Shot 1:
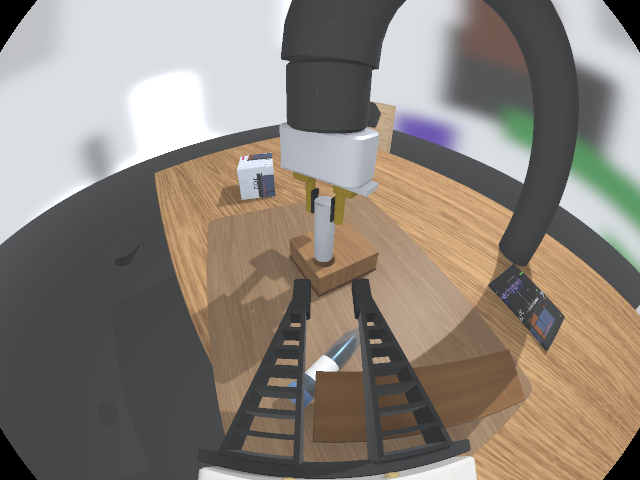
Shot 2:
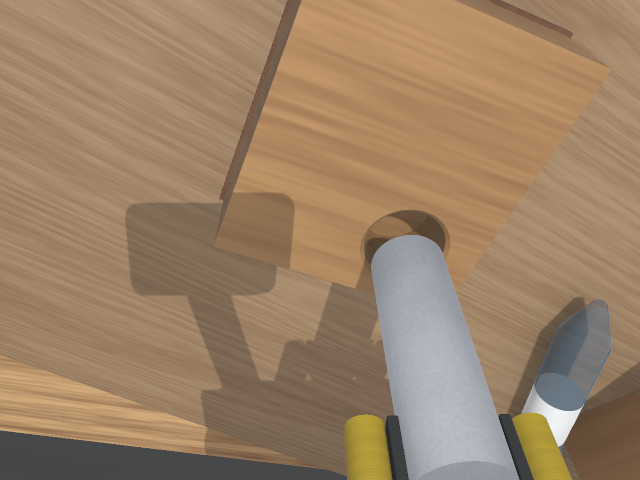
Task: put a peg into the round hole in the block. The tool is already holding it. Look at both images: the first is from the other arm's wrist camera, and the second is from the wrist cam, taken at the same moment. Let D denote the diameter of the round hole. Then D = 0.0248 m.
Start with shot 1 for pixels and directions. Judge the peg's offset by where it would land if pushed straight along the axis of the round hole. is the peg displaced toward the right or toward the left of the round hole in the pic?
toward the left
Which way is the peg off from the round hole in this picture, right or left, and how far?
Left, 1 mm
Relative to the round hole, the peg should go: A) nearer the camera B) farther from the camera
B
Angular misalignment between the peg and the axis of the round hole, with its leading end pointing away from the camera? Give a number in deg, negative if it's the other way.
0
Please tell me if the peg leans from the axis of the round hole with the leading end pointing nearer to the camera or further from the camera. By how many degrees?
0 degrees
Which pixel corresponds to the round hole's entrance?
[324, 259]
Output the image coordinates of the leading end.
[323, 255]
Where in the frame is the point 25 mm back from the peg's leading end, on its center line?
[324, 238]
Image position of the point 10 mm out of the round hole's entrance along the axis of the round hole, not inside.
[324, 252]
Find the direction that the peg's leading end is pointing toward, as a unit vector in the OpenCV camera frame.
[-0.02, 0.77, 0.63]
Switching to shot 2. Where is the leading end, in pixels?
[407, 264]
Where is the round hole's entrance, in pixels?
[405, 247]
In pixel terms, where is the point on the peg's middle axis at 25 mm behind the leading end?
[422, 324]
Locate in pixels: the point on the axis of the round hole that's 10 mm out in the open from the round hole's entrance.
[410, 268]
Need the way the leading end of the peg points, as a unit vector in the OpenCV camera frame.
[-0.01, -0.58, 0.81]
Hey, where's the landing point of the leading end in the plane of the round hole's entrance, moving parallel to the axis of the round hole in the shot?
[404, 251]
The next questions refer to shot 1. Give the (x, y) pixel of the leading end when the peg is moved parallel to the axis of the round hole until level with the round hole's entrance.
[323, 259]
